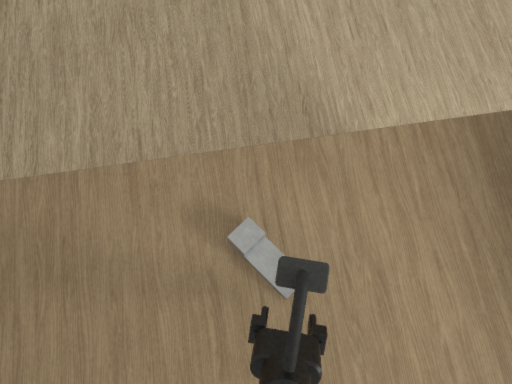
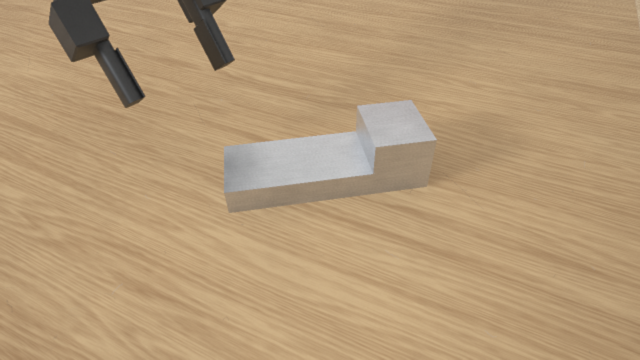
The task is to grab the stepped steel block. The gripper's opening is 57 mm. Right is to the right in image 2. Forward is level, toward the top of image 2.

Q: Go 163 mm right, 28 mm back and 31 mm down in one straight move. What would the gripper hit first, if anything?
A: The stepped steel block
